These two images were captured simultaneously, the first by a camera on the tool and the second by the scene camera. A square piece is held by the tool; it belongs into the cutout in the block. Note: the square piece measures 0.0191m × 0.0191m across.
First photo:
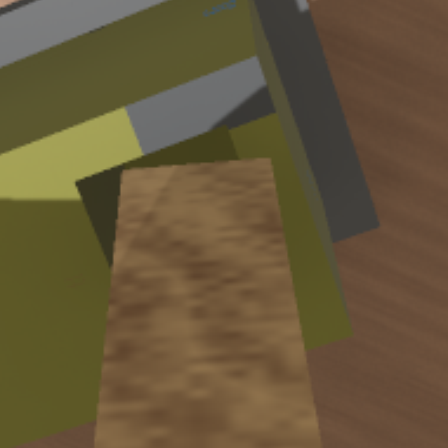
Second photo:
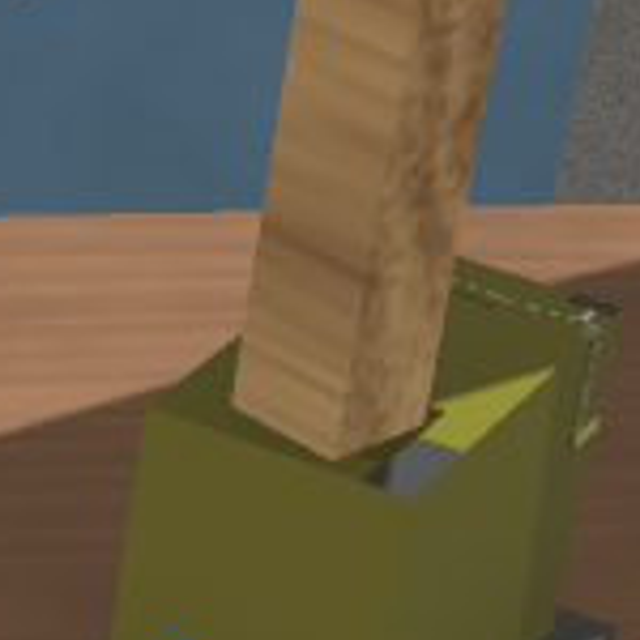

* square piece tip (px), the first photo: (200, 233)
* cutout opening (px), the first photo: (177, 225)
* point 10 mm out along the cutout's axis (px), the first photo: (176, 252)
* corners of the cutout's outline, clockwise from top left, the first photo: (74, 181), (226, 124), (278, 268), (131, 319)
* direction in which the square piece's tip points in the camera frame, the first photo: [0.10, -0.47, 0.88]
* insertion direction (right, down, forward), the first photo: [0.10, -0.47, 0.87]
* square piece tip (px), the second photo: (327, 415)
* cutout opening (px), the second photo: (347, 415)
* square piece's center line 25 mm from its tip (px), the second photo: (355, 253)
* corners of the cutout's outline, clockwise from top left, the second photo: (247, 418), (312, 366), (447, 411), (384, 466)
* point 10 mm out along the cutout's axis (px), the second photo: (359, 351)
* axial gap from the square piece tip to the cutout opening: 0.2 mm
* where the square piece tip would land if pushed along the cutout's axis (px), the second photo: (327, 416)
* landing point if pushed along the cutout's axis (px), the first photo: (200, 232)
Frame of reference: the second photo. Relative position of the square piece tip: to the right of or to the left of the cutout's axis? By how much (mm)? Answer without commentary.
2.8 mm left
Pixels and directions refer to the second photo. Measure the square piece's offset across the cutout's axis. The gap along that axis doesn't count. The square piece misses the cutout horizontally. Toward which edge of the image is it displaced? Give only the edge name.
left
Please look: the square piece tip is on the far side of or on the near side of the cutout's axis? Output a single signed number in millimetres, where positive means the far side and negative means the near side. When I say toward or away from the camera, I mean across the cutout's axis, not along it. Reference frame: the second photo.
-1.6
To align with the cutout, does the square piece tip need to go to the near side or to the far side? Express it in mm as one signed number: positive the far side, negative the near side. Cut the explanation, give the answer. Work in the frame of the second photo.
+1.6
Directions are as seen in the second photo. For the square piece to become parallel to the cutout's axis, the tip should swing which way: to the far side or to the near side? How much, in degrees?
0°
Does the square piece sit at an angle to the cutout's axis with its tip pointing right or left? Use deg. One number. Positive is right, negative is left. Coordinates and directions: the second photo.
0
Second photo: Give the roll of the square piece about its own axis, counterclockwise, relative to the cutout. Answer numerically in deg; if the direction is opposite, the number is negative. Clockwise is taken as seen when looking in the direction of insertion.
-16
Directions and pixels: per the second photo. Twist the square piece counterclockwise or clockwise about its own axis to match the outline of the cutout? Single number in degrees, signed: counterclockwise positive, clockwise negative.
+16
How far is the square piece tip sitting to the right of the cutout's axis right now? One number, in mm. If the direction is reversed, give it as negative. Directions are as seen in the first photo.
+3.0
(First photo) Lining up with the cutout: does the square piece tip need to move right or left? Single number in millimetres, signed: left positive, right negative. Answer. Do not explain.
+3.0
